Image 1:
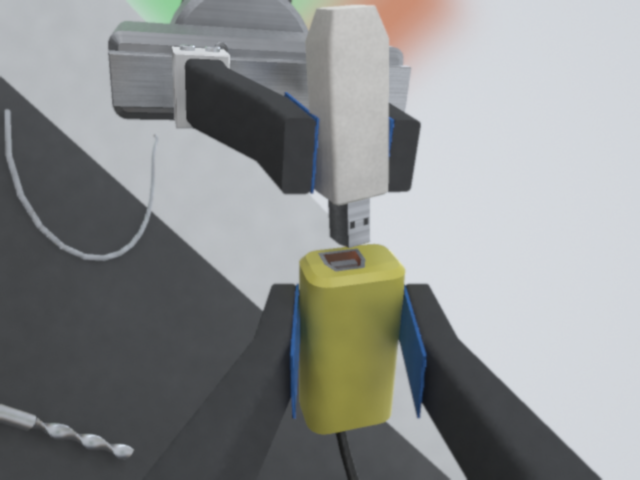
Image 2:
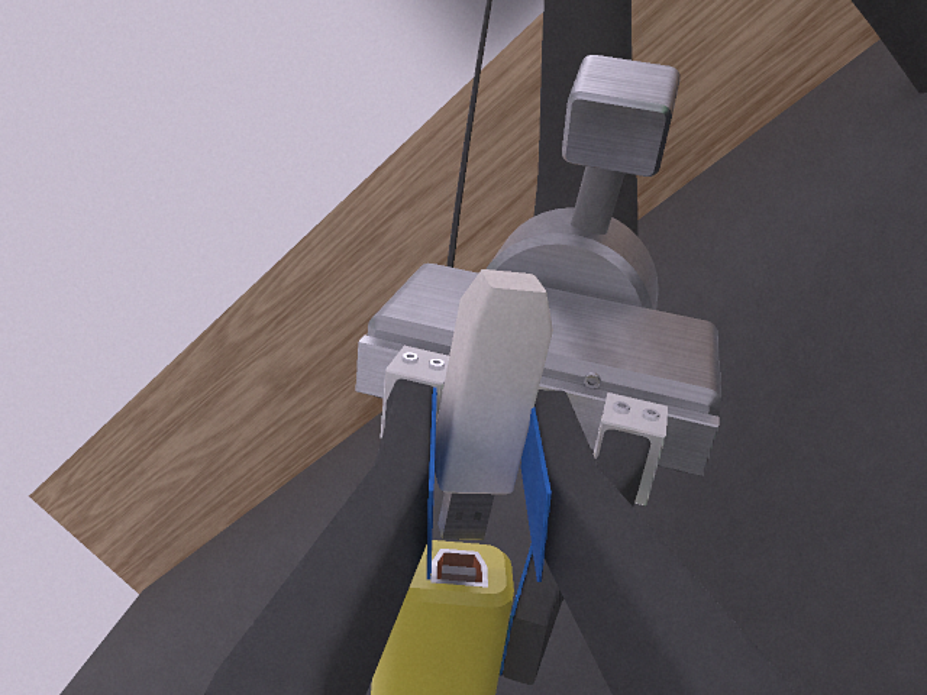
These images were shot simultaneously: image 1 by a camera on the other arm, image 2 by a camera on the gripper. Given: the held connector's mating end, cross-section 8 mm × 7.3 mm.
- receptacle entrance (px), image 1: (343, 260)
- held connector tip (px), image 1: (351, 239)
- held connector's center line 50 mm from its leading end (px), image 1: (345, 8)
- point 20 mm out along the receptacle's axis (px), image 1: (346, 183)
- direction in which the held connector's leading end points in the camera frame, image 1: [0.05, 0.89, 0.45]
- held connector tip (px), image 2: (459, 527)
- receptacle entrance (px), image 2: (459, 567)
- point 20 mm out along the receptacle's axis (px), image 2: (472, 478)
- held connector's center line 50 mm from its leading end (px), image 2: (512, 282)
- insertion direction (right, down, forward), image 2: [-0.11, 0.91, 0.41]
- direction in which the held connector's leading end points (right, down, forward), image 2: [-0.18, 0.89, 0.42]
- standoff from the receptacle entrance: 6.9 mm
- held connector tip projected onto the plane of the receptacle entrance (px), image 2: (455, 556)
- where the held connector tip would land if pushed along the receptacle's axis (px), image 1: (350, 265)
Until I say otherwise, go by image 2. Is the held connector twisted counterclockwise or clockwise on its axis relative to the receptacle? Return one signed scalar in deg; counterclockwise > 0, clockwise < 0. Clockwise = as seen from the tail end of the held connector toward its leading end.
11
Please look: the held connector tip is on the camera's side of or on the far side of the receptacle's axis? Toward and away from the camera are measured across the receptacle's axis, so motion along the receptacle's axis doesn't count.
far side
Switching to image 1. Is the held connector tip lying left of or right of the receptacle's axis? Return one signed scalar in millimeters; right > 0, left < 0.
1.7
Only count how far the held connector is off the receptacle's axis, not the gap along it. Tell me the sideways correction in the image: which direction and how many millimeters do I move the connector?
Left, 1.7 mm
